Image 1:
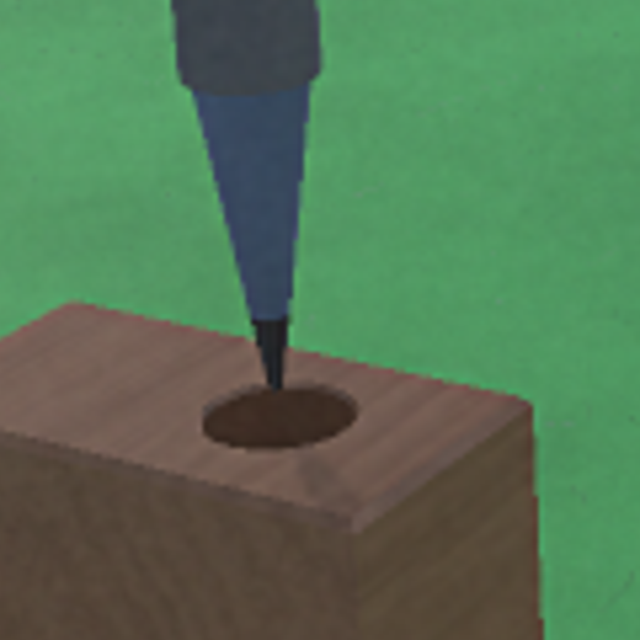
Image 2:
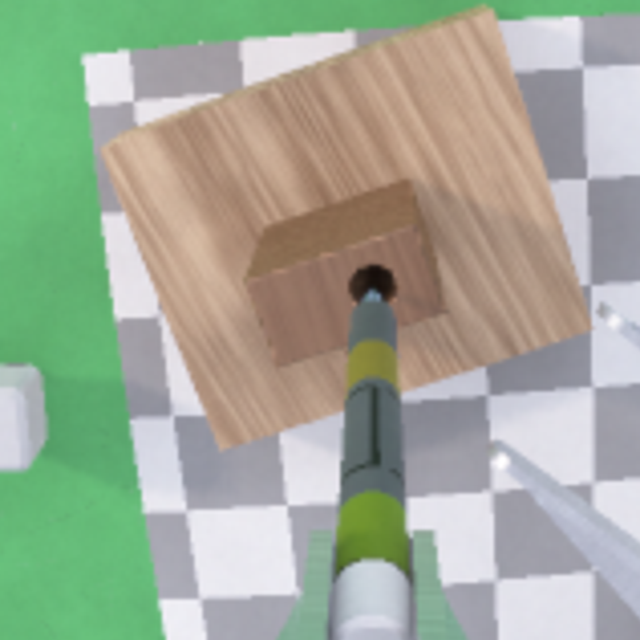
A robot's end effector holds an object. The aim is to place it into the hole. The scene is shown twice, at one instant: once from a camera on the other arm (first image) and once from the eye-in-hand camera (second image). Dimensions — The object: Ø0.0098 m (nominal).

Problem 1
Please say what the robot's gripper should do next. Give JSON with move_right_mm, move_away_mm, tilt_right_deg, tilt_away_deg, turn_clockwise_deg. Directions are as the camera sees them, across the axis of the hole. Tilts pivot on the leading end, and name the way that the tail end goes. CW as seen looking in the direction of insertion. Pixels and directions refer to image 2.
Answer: {"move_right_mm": 0.0, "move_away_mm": 0.0, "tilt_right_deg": 0, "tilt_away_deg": 0, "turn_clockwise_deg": 0}
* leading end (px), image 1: (275, 388)
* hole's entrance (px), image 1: (278, 414)
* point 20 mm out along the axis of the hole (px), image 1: (256, 148)
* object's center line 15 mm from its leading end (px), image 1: (259, 188)
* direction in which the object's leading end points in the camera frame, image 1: [0.06, 0.93, 0.37]
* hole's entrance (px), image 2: (373, 287)
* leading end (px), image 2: (373, 290)
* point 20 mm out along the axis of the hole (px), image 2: (373, 313)
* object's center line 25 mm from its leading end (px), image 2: (373, 323)
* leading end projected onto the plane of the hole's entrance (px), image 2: (373, 287)
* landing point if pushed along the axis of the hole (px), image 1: (278, 414)
